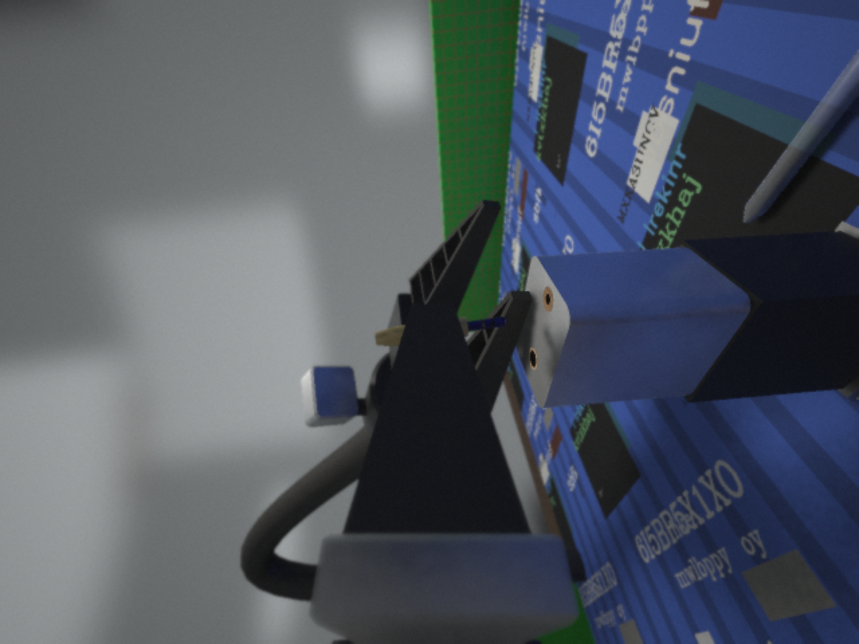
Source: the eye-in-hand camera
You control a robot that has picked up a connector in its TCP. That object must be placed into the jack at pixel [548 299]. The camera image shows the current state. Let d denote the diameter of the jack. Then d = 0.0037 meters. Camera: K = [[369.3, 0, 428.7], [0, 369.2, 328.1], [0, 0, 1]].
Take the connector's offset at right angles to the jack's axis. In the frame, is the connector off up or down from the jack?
down
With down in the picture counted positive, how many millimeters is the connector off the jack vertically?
6.5 mm
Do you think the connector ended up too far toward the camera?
No
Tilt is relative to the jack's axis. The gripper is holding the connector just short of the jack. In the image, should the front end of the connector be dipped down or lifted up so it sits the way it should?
down
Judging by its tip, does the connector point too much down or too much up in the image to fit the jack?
up
